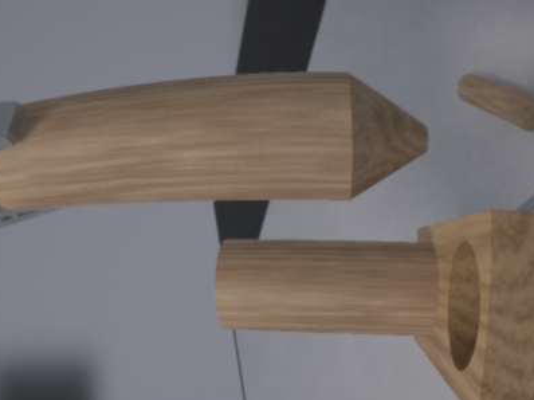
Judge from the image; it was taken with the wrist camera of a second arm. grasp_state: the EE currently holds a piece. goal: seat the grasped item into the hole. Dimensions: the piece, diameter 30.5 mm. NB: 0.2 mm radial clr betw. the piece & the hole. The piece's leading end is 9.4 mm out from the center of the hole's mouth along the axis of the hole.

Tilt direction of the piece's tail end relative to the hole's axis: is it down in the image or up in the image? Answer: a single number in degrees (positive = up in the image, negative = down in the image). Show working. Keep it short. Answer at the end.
Tip at (425, 139)
50 mm back along its center line: (216, 138)
If it were straight, that would be at (217, 141)
The difference has a component of 2.1 px up in the image
At about 3.97 px/mm, that's 2.1 / 3.97 = 0.5 mm
Its tail end leans asin(0.5 / 50) = 1° that way, so its tip points down in the image
Answer: +1
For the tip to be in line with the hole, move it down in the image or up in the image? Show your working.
Tip at (425, 139), hole at (462, 305)
Gap along the axis ≈ 9.4 mm
Pushed straight in, it lands at (463, 141)
Its miss has a component of 165.9 px up in the image
Scale that way ≈ 4.28 px/mm
Offset = 165.9 / 4.28 = 38.8 mm
Answer: down
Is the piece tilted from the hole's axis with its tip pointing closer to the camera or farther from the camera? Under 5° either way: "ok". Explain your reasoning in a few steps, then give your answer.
If it were straight, the piece would be seen about 80° from end-on
It's seen about 78° from end-on
Its tail end leans 80 - 78 = 2° closer to the camera, so its tip points farther from the camera
Answer: ok
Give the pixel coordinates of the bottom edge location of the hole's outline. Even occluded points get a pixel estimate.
(456, 368)
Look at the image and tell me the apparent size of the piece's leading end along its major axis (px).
26
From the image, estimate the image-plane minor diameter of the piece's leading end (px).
5
